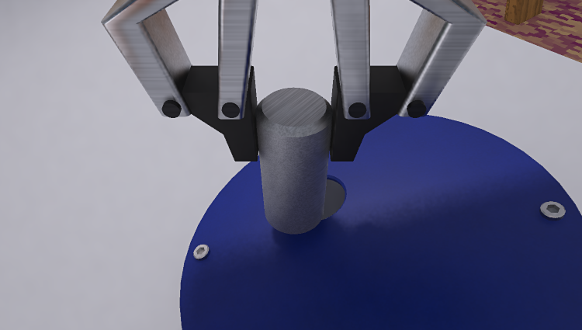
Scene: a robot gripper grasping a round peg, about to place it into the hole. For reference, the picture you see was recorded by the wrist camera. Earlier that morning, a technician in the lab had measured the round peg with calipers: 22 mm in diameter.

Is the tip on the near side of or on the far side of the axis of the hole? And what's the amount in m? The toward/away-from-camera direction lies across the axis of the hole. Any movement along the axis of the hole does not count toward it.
0.007 m to the near side

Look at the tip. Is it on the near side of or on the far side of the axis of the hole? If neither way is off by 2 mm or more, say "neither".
Near side

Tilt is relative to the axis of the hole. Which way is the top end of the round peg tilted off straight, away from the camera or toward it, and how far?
Toward the camera, 6 degrees

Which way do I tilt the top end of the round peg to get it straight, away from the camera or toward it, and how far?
Away from the camera, 6 degrees

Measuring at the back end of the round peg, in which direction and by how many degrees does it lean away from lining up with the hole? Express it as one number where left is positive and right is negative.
-15°

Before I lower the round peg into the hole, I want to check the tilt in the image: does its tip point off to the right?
No
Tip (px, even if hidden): [294, 212]
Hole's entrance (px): [316, 196]
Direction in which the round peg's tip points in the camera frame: [0.00, 0.67, 0.74]
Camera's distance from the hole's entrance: 15.0 cm
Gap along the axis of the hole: 0.005 m
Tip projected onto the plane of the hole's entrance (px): [297, 219]
